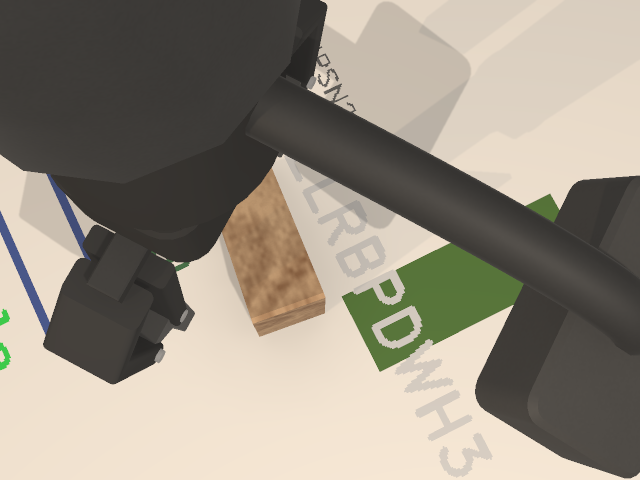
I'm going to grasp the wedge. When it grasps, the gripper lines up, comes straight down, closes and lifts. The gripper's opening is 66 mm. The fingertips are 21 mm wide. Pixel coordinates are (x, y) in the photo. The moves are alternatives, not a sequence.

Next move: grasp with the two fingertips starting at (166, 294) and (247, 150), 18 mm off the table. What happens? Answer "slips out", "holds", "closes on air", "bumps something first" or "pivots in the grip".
slips out

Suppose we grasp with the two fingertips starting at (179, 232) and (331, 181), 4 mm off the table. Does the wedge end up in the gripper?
Yes

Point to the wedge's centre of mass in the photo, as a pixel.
(271, 265)

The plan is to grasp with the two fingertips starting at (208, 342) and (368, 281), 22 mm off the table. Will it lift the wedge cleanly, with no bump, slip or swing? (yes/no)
yes

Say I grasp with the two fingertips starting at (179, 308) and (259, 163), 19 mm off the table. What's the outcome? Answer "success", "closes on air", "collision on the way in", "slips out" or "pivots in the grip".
slips out

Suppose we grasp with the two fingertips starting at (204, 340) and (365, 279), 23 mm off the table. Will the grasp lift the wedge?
Yes.

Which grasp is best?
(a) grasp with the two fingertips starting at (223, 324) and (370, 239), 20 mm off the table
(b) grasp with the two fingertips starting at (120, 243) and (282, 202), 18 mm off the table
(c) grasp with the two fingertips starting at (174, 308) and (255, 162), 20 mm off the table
(a)

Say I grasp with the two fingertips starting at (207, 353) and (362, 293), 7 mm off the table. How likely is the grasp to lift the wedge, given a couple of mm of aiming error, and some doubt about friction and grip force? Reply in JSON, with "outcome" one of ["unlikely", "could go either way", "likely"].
{"outcome": "likely"}

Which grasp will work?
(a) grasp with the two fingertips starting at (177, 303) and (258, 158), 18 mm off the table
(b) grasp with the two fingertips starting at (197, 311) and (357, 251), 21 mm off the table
(b)
